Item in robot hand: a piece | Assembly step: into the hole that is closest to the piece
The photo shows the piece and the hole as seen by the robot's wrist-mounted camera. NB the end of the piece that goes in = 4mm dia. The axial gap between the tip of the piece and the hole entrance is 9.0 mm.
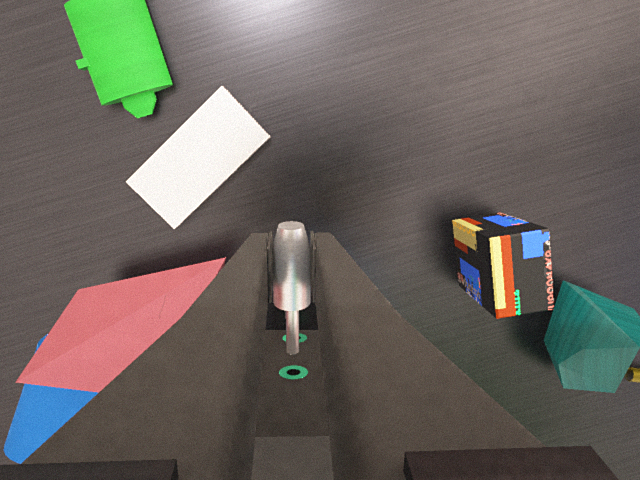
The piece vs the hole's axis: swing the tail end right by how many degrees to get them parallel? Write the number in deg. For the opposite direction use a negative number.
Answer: 1

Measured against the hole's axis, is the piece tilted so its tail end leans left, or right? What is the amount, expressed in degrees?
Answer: Left, 1 degree

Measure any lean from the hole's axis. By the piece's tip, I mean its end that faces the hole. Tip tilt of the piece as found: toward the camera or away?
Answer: As found, the tip is tilted 11° away from the camera.

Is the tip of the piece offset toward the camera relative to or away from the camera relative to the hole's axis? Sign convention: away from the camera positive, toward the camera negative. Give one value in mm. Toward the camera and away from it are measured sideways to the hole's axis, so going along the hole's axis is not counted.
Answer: -4.1
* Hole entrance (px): (293, 372)
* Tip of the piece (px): (292, 352)
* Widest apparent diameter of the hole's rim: 14 px
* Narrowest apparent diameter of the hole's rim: 7 px
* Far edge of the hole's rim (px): (293, 368)
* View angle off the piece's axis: 54 degrees
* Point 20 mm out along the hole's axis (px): (293, 313)
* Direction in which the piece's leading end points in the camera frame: [-0.01, 0.93, 0.38]
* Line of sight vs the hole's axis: 63 degrees
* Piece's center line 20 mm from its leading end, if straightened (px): (292, 290)
